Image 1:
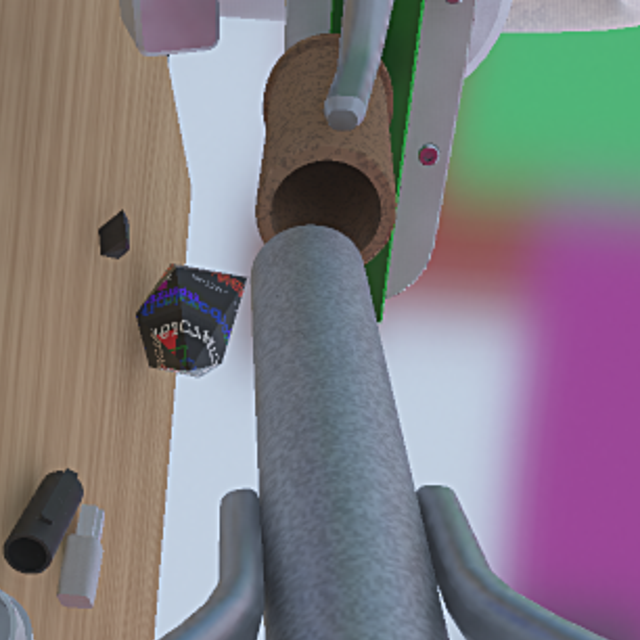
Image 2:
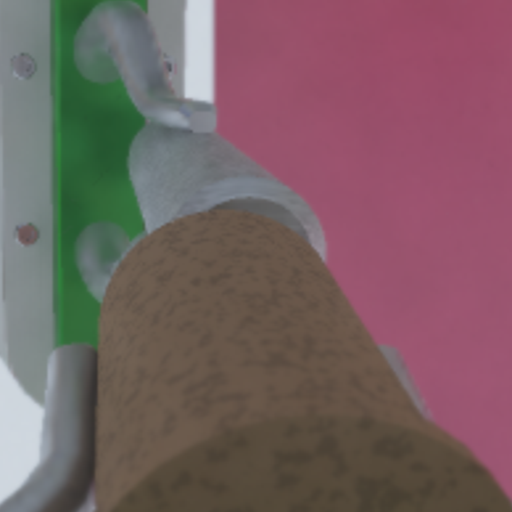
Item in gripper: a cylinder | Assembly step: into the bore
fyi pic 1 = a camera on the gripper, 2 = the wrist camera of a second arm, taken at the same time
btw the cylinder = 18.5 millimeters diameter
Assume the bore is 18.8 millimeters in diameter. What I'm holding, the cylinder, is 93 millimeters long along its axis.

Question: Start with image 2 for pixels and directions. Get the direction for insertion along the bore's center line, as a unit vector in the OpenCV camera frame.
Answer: [0.04, 0.37, -0.93]

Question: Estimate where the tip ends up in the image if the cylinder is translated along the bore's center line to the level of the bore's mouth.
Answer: [261, 300]

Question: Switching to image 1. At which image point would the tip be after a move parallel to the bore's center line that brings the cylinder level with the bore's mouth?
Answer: [308, 236]

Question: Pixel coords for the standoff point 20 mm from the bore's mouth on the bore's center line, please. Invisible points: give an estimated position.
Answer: [324, 279]

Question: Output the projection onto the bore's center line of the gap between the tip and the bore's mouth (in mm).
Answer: 11.7

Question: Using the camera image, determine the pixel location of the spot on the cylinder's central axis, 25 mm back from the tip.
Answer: [318, 364]

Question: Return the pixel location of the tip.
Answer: [306, 272]

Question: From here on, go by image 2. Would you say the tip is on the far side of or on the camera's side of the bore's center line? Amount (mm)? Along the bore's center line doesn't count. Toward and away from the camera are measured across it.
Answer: 1.1 mm to the camera's side

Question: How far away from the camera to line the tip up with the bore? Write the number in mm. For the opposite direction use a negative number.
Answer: +1.1

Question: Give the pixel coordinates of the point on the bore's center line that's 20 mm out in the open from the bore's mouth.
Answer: [202, 264]

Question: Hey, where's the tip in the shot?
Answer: [246, 264]

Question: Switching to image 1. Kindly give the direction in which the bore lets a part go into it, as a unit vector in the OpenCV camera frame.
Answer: [0.07, -0.73, 0.68]

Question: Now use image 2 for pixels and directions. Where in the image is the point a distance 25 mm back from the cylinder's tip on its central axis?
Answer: [218, 223]

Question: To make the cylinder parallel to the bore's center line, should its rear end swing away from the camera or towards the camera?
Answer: towards

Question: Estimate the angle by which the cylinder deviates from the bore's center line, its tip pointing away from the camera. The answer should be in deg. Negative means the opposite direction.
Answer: -5

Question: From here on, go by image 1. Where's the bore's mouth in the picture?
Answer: [325, 214]

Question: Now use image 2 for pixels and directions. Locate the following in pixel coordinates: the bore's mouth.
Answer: [219, 326]

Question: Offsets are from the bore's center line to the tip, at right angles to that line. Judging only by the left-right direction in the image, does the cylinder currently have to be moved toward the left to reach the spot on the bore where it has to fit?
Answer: Yes

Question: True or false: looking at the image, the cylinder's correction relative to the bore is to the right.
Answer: False

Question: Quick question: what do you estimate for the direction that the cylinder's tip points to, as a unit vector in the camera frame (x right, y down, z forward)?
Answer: [0.07, 0.28, -0.96]

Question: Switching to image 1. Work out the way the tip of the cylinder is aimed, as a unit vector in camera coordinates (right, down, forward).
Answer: [-0.03, -0.72, 0.69]

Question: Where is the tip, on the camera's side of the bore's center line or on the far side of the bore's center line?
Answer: far side
